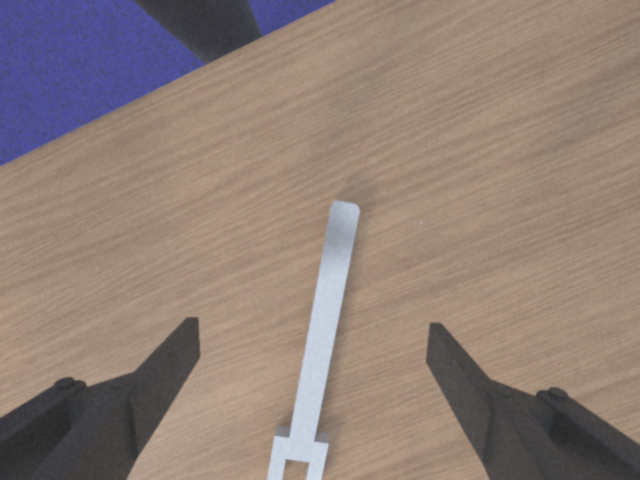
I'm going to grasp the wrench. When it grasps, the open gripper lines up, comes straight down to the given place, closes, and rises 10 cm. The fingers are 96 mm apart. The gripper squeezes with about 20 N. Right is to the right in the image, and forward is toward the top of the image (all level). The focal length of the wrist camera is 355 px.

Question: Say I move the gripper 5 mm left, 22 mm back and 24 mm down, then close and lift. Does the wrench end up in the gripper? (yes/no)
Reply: no

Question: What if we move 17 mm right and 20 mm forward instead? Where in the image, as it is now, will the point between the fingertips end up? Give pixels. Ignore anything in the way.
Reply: (356, 295)

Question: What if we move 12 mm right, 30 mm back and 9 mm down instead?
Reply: (340, 389)

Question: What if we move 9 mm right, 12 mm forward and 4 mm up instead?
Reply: (334, 318)

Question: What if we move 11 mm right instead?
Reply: (339, 340)
